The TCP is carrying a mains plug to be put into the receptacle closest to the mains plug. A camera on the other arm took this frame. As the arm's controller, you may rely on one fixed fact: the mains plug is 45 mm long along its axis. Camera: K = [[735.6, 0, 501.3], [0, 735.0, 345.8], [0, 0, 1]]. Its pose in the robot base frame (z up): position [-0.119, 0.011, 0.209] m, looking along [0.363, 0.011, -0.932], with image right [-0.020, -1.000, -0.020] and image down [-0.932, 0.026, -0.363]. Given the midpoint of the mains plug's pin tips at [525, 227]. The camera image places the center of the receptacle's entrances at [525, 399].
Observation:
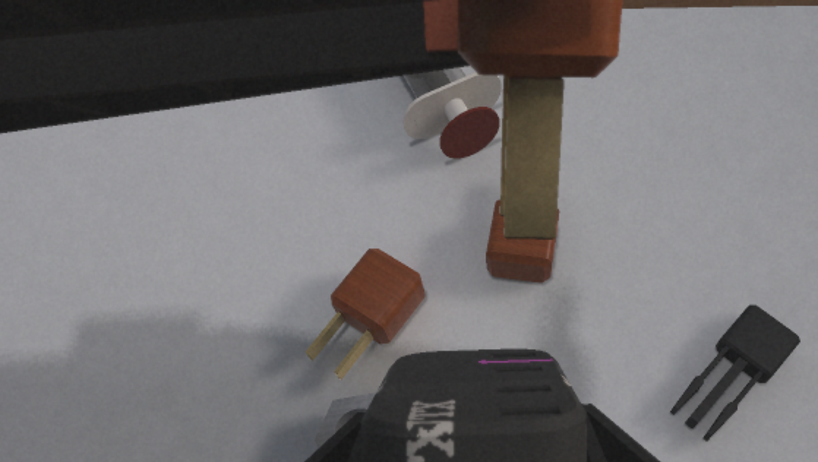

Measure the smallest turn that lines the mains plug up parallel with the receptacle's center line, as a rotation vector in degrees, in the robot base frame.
[-2, 11, 3]
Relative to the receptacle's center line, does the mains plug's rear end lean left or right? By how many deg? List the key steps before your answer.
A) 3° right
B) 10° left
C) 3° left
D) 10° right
Tip at [525, 227]
20 mm back along its center line: [532, 63]
If it were straight, that would be at [522, 66]
The difference has a component of 9.5 px right
At about 8.13 px/mm, that's 9.5 / 8.13 = 1.2 mm
Its rear end leans asin(1.2 / 20) = 3° that way, so its tip points left
Answer: A
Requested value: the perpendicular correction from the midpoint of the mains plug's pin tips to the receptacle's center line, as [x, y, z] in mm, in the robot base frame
[2.9, 0.4, -4.8]
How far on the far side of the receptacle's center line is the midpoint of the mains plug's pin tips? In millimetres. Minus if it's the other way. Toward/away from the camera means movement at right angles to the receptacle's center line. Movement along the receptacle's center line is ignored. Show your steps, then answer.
Tip at [525, 227], receptacle at [525, 399]
Gap along the axis ≈ 24.6 mm
Pushed straight in, it lands at [529, 409]
Its miss has a component of 10.2 px closer to the camera
Scale that way ≈ 1.83 px/mm
Offset = 10.2 / 1.83 = 5.6 mm
Answer: -5.6
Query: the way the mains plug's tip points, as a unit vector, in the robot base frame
[-0.73, 0.05, -0.68]
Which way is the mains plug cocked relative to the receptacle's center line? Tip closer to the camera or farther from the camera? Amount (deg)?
11° farther
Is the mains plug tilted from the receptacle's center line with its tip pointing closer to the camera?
No
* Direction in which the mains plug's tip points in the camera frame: [-0.03, 0.93, 0.37]
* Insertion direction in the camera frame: [0.03, 0.98, 0.18]
